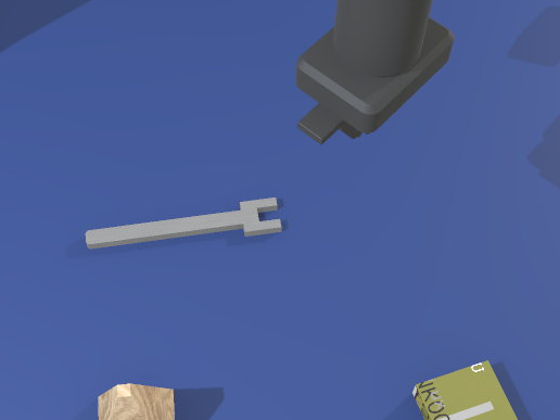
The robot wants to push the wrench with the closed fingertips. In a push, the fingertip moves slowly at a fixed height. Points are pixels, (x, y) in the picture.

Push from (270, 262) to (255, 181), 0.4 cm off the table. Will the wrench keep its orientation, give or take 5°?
No
